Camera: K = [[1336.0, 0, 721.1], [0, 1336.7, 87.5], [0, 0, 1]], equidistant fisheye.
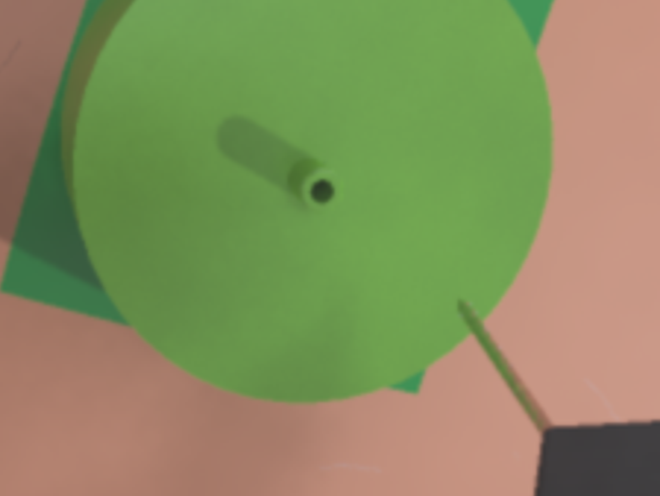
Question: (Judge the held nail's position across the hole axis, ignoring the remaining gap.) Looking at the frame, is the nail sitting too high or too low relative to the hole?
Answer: Too low

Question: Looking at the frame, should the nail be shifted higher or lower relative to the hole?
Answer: Higher

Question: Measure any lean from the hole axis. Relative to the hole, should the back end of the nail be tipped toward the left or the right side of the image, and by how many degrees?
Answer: Toward the right side, 4.4 degrees

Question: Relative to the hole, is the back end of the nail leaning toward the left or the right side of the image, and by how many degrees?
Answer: Toward the left side, 4.4 degrees

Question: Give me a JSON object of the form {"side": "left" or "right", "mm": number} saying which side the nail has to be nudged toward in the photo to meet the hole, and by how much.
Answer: {"side": "left", "mm": 6}

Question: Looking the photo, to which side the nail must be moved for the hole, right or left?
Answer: Left

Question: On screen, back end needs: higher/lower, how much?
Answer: Higher, 7.7°

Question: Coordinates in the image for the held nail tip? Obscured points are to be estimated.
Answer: [457, 299]

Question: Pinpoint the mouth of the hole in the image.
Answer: [322, 191]

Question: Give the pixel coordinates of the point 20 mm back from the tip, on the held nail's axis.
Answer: [503, 366]

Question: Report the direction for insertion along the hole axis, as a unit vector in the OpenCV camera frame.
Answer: [-0.53, -0.16, 0.83]

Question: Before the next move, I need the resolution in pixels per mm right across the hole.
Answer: 5.7

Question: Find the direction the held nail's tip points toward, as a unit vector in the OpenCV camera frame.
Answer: [-0.46, -0.30, 0.84]

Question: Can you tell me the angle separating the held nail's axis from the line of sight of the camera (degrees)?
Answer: 31.2

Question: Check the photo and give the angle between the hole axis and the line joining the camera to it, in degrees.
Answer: 20.3

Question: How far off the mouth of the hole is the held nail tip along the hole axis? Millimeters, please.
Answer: 49 mm

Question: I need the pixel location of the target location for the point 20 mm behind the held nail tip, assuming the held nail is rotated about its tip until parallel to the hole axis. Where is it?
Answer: [514, 345]

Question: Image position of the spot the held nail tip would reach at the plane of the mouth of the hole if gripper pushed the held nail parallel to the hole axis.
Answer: [358, 214]
